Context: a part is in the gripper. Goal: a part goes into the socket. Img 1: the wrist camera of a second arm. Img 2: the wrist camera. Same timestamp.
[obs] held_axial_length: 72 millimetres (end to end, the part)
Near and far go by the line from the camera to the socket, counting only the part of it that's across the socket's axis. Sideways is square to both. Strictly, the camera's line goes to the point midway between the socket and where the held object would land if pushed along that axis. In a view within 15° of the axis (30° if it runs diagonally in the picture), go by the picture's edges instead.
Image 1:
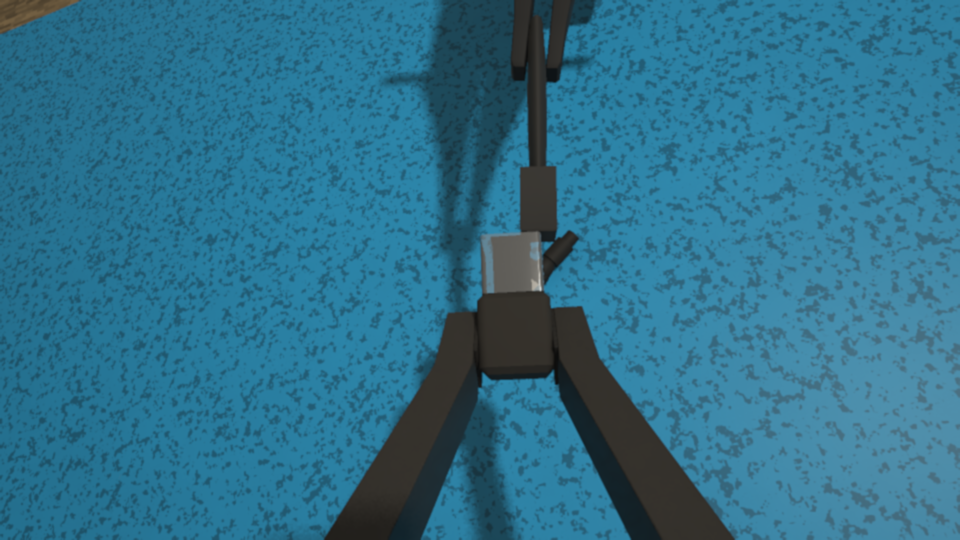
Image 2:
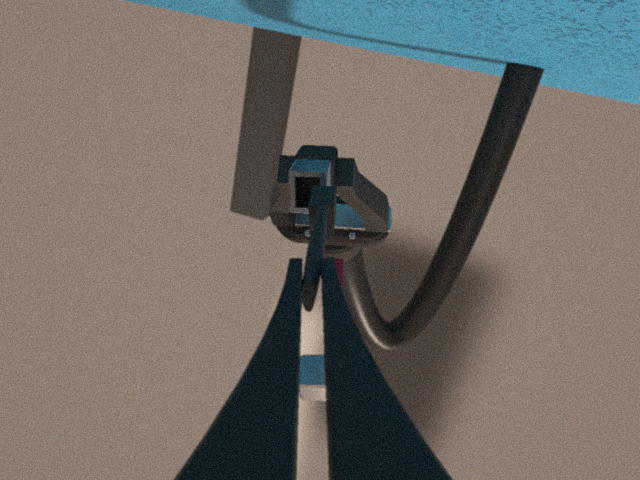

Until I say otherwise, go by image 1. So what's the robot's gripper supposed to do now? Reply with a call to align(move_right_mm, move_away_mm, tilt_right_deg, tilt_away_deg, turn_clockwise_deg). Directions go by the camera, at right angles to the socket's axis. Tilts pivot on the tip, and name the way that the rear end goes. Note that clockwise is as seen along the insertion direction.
align(-8.5, 2.4, -3, 5, 0)
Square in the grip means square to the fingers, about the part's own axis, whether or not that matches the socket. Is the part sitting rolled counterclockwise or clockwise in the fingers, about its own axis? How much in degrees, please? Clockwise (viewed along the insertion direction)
1 degree counterclockwise
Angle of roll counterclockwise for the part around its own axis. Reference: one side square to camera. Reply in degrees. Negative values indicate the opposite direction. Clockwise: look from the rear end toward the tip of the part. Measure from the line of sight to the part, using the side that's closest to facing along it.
1
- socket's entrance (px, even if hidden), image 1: (511, 244)
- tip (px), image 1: (538, 236)
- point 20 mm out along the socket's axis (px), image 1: (508, 185)
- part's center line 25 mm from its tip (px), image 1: (537, 160)
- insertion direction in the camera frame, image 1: [0.03, 0.96, -0.27]
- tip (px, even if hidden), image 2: (324, 199)
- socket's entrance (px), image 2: (307, 192)
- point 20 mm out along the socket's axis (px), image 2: (299, 209)
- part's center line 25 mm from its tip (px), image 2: (320, 226)
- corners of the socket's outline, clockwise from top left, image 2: (295, 177), (319, 178), (318, 208), (296, 206)
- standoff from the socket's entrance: 1.0 mm
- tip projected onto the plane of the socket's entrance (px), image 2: (325, 198)
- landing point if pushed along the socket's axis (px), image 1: (538, 239)
